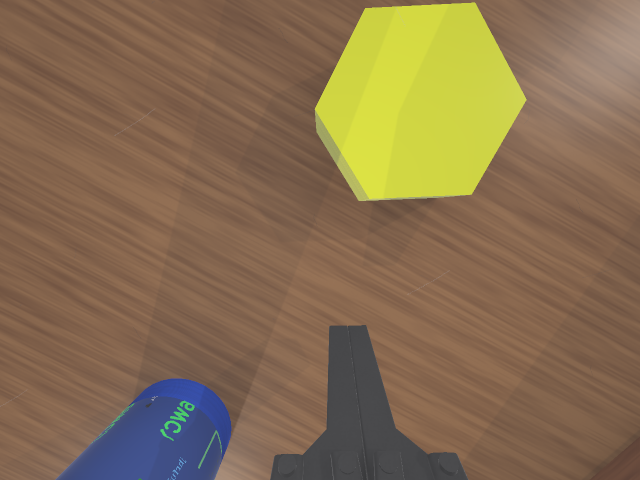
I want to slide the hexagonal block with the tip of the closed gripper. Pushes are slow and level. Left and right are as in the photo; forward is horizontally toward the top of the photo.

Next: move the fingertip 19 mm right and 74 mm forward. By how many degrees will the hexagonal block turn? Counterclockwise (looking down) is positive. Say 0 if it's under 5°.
0

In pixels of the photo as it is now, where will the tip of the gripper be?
[394, 172]

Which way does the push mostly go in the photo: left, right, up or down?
up

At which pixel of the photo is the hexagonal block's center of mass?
[407, 118]
